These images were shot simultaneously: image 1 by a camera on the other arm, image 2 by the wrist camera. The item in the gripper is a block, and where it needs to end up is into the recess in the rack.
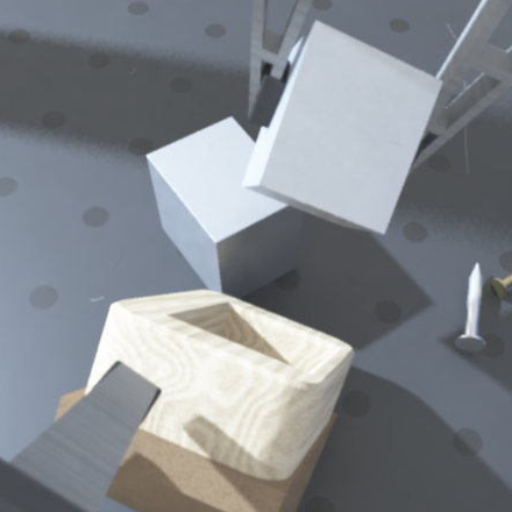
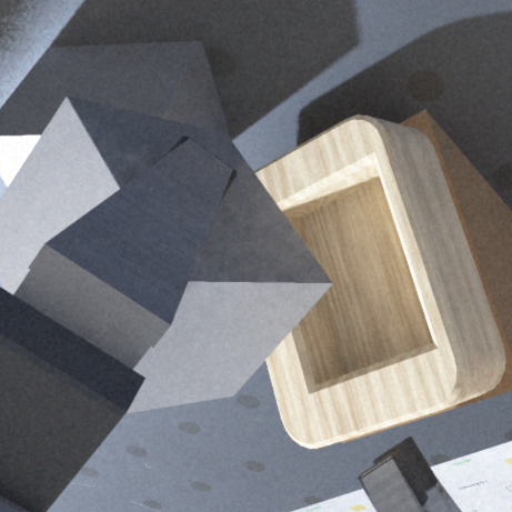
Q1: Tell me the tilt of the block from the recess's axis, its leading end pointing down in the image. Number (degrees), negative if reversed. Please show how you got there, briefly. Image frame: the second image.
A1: Leading end at (230, 260)
10 mm back along its center line: (201, 259)
If it were straight, that would be at (201, 261)
The difference has a component of 1.8 px up in the image
At about 4.14 px/mm, that's 1.8 / 4.14 = 0.4 mm
Its back end leans asin(0.4 / 10) = 2° that way, so its leading end points down in the image
So: 2
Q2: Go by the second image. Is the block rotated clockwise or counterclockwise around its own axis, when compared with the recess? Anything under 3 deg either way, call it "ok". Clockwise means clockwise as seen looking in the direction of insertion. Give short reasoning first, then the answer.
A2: Across its leading end, its midline runs from (186, 314) to (277, 203)
Matched to the recess, that would run from (177, 287) to (289, 231)
So it's rolled about 23° counterclockwise
So: Counterclockwise
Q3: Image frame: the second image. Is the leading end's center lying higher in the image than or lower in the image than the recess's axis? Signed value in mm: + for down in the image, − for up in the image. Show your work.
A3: Leading end at (230, 260), recess at (341, 274)
Gap along the axis ≈ 43.5 mm
Pushed straight in, it lands at (331, 259)
Its miss has a component of 16.0 px up in the image
Scale that way ≈ 3.35 px/mm
Offset = 16.0 / 3.35 = 4.8 mm
So: -4.8
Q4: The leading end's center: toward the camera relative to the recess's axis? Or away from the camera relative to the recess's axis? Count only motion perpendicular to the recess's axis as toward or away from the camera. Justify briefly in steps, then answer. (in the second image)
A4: The second image: leading end at (230, 260), recess at (341, 274)
The first image: leading end at (306, 208), recess at (264, 332)
Let g be the gap along the axis, d the offset away from the second image's camera, and s the offset downward in the second image
s ≈ -4.8 mm
In the second image it looks 27.8 mm out along the axis: 0.58 g + 0.82 d + 0.01 s = 27.8
In the first image it looks 43.8 mm out along the axis: 0.98 g + 0.1 d - 0.17 s = 43.8
Solving: g = 43.5 mm, d = 3.2 mm
So: Away
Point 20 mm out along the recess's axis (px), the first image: (283, 277)
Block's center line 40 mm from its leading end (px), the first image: (349, 89)
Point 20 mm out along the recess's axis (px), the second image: (299, 276)
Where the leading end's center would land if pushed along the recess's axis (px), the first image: (264, 329)
